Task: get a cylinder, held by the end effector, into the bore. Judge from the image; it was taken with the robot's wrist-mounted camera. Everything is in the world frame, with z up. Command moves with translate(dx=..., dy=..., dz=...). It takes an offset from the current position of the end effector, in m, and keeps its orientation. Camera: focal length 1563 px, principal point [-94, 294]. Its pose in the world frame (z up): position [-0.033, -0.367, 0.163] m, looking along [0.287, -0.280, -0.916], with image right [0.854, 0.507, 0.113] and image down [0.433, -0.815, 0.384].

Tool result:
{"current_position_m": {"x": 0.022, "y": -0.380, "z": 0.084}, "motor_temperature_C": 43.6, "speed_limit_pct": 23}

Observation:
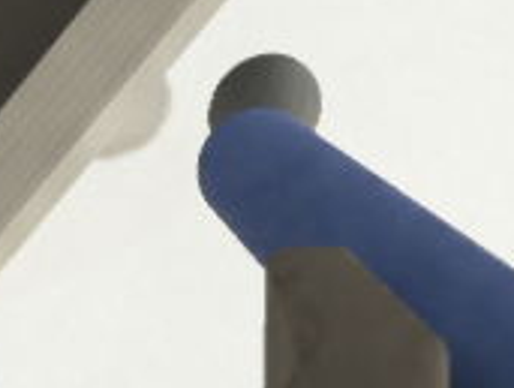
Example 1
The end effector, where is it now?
{"x": 0.022, "y": -0.380, "z": 0.084}
